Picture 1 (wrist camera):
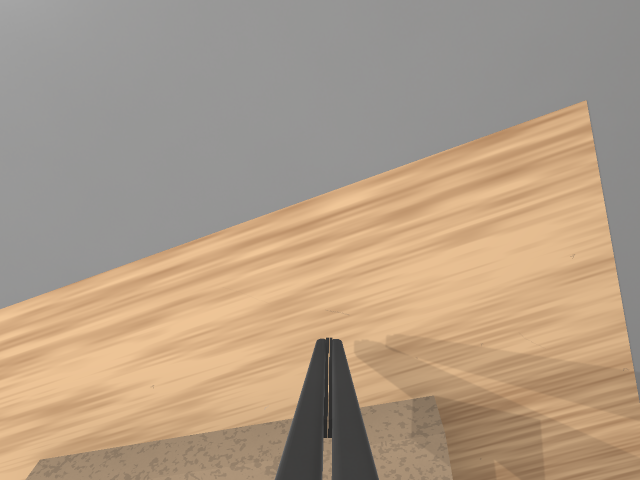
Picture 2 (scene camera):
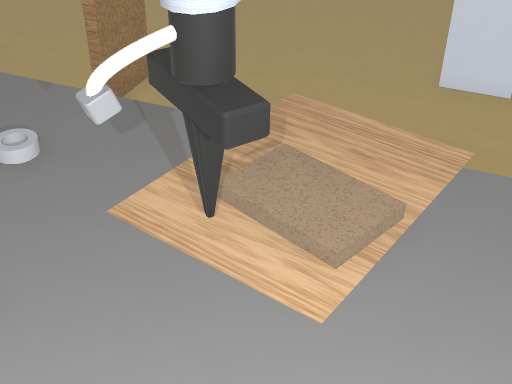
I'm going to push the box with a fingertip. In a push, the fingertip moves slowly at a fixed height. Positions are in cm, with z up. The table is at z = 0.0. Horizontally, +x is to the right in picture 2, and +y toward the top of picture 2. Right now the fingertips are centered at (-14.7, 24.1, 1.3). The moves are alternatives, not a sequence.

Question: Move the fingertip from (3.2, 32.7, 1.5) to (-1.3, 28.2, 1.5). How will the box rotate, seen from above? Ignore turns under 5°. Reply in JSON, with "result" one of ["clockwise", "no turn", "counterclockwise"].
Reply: {"result": "clockwise"}

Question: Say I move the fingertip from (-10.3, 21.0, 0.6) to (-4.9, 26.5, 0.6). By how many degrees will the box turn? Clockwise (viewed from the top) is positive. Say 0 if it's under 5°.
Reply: 0

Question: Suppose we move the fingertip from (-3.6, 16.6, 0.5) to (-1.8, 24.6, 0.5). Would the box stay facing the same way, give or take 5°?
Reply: No

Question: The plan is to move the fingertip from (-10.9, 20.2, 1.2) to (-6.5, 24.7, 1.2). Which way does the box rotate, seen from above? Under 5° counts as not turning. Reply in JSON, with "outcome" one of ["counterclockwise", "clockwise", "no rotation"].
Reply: {"outcome": "no rotation"}

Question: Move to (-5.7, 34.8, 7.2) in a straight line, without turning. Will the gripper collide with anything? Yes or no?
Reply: No

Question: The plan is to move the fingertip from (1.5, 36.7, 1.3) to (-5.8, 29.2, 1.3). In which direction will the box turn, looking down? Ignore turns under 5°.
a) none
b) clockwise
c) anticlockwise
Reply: c

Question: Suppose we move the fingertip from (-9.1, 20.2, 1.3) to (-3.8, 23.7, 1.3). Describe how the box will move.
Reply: It slides, and turns counterclockwise by about 15° (seen from above).

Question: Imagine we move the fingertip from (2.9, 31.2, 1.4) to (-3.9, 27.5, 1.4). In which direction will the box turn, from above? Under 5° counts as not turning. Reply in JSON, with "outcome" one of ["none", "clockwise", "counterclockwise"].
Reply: {"outcome": "none"}

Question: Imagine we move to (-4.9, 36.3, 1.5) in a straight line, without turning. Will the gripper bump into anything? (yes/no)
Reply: yes

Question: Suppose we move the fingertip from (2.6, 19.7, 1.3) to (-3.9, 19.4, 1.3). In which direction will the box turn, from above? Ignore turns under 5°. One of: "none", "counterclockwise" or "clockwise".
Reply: clockwise

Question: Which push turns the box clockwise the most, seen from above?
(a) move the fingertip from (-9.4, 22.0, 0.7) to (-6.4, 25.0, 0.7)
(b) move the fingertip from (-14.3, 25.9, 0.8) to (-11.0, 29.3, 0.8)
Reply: (b)

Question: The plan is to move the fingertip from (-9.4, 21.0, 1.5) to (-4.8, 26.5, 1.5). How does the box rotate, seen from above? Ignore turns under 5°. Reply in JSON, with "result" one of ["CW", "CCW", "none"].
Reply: {"result": "none"}

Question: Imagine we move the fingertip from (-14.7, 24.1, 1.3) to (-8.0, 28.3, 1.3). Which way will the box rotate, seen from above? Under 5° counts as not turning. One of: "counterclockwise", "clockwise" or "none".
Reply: clockwise

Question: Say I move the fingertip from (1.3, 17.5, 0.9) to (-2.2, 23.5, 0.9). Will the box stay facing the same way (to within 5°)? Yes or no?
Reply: Yes
